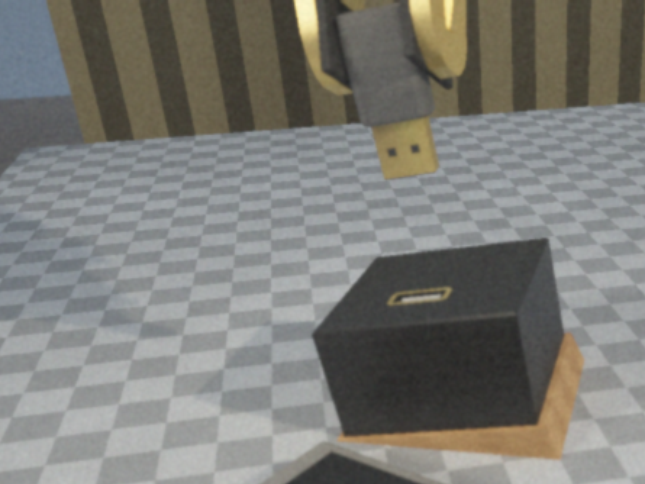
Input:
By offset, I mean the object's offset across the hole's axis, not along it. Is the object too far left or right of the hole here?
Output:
right
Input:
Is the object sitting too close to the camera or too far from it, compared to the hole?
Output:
Too far
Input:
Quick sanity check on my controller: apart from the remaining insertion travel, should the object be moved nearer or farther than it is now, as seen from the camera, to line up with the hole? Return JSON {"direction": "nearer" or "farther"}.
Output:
{"direction": "nearer"}
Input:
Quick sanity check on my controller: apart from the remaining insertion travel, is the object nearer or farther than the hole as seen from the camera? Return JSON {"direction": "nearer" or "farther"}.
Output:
{"direction": "farther"}
